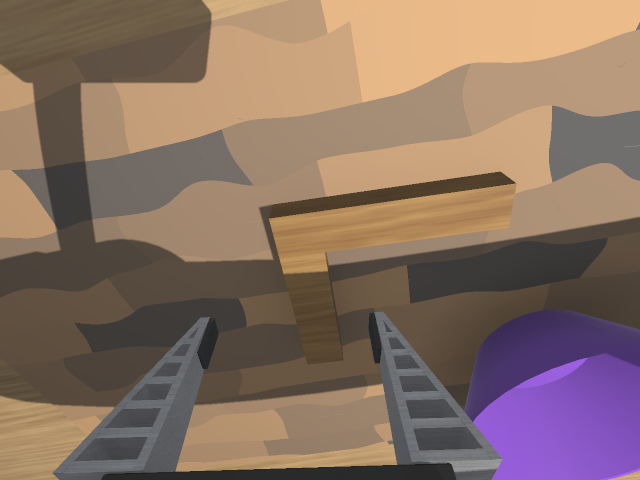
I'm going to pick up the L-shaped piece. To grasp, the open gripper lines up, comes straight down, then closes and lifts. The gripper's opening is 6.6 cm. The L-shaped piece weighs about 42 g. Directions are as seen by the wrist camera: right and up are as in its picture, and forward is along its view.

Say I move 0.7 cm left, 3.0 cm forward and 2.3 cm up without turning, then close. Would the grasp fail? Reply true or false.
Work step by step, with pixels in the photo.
Open fingertips: (221, 267) and (346, 263)
Their height above the table: 1.2 cm
Way in: clear.
The fingers overlap it by 0.3 cm from their tips.
Width at the pads: 2.3 cm
Once gripped, the pads press on it about 5° from head-on.
Weight: about 42 g
Center of mass: (353, 258), 2.6 cm horizontally from the middle of where it's gripped
The pads can hold that.
Answer: false
